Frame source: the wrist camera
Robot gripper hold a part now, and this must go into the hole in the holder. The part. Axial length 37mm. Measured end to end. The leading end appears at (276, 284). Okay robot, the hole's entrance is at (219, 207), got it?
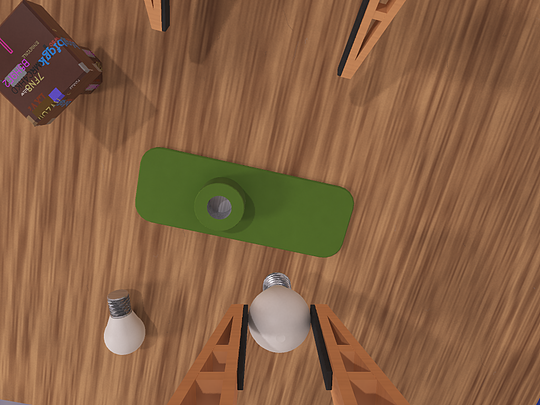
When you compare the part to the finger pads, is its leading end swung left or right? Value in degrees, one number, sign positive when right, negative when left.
0
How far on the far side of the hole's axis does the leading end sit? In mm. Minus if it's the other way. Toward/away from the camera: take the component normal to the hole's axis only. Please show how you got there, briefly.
Leading end at (276, 284), hole at (219, 207)
Gap along the axis ≈ 41.4 mm
Pushed straight in, it lands at (274, 246)
Its miss has a component of 32.1 px farther from the camera
Scale that way ≈ 1.8 px/mm
Offset = 32.1 / 1.8 = 17.8 mm
Final answer: 17.8
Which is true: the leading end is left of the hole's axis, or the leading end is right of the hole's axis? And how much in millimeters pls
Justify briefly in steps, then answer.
Leading end at (276, 284), hole at (219, 207)
Gap along the axis ≈ 41.4 mm
Pushed straight in, it lands at (274, 246)
Its miss has a component of 58.8 px right
Scale that way ≈ 1.91 px/mm
Offset = 58.8 / 1.91 = 30.8 mm
Final answer: Right, 30.8 mm
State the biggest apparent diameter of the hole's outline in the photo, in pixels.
25 px
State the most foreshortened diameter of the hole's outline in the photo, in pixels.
23 px
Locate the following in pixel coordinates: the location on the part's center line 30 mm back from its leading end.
(279, 325)
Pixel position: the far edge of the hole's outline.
(218, 219)
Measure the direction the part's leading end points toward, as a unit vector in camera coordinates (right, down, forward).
[0.00, -0.28, 0.96]
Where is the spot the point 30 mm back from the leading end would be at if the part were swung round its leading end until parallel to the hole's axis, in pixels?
(279, 325)
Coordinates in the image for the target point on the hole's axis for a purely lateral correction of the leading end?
(208, 237)
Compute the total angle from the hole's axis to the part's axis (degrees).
0°
